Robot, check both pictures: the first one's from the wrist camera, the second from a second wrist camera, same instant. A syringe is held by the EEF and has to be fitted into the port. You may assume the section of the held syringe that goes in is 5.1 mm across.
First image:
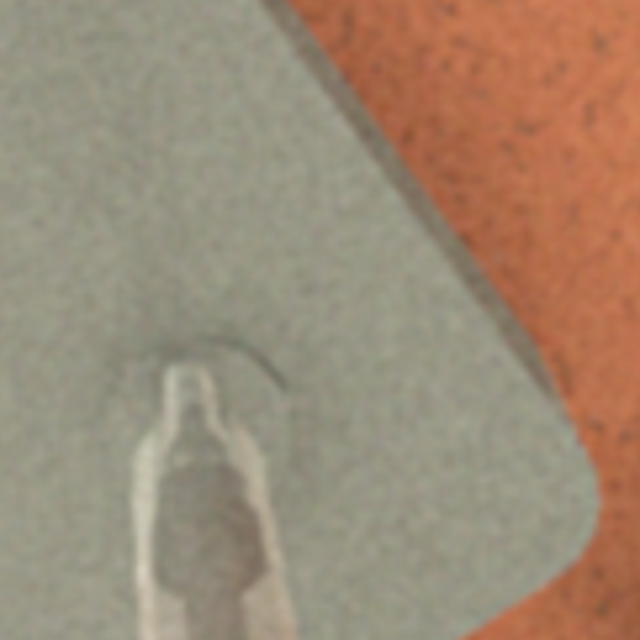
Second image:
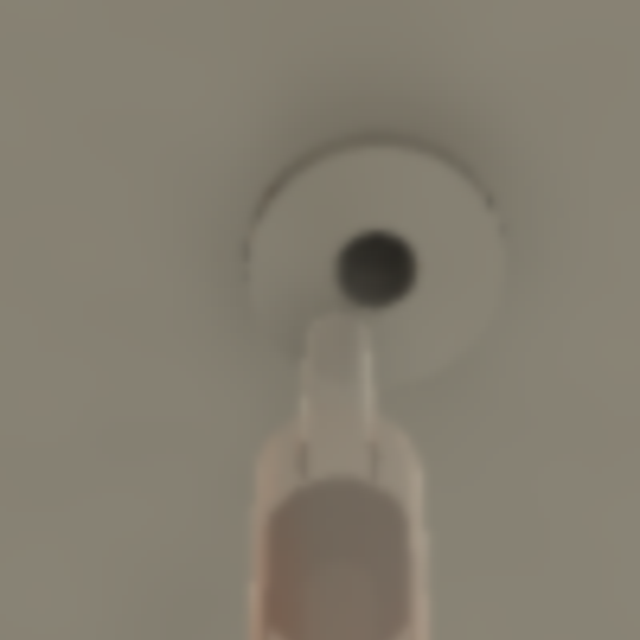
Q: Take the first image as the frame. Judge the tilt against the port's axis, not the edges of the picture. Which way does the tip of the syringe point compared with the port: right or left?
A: Left
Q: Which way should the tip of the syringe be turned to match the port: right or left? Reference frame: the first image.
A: Right
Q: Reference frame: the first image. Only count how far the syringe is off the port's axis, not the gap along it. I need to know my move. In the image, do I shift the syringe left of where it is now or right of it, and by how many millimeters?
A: Right of it, 1.2 mm
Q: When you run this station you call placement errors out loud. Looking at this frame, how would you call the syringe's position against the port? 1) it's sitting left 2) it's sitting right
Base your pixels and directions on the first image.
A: 1
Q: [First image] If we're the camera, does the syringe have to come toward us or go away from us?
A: away from us
